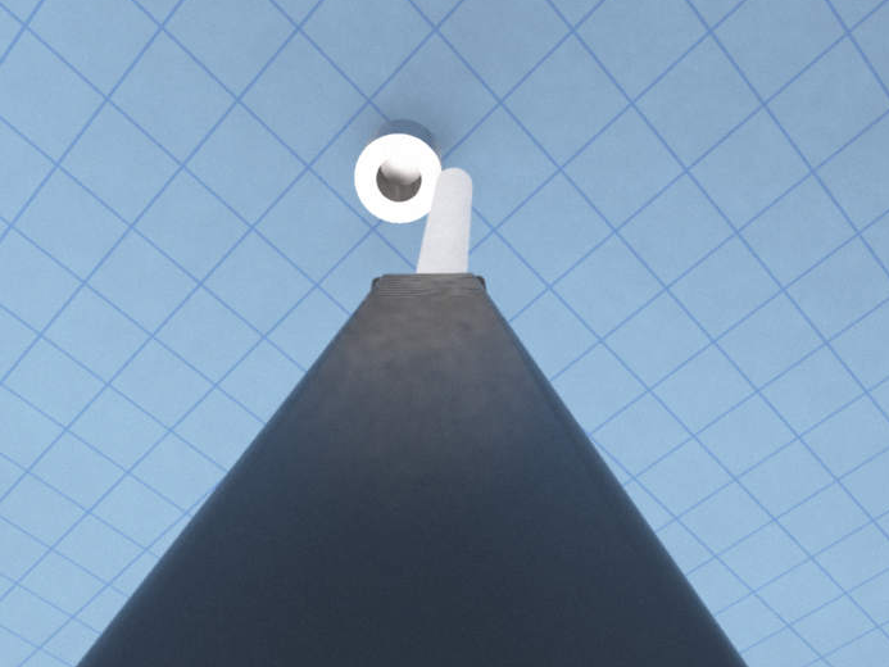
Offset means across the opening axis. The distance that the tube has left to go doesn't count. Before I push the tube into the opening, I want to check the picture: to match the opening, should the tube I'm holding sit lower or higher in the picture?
higher

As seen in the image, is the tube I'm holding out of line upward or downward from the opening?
downward

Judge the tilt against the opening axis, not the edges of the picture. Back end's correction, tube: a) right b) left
a

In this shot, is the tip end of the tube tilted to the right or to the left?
It's tilted to the right.

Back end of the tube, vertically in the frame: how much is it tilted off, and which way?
4.2°, down

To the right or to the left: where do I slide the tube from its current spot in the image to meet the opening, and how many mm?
To the left, 12.8 mm

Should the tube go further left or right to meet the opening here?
left

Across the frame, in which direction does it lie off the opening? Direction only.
right
